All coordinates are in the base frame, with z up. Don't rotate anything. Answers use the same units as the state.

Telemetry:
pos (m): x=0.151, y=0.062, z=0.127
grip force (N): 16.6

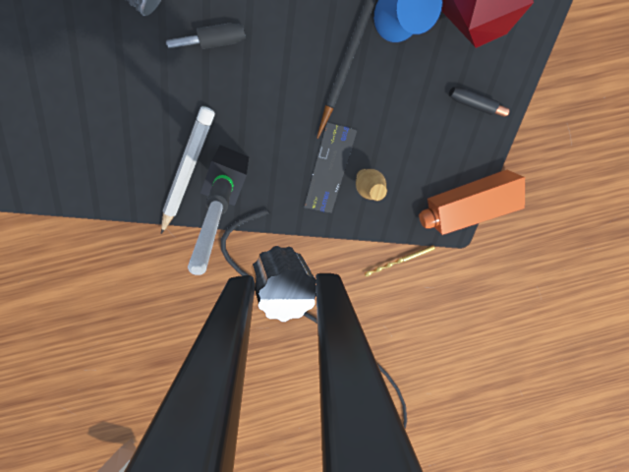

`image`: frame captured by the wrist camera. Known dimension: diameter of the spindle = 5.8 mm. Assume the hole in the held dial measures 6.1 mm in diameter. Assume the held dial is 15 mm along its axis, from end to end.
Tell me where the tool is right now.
x=0.151, y=0.062, z=0.127
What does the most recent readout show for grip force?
16.6 N
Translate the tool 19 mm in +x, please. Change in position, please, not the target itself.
x=0.019, y=0.000, z=0.000
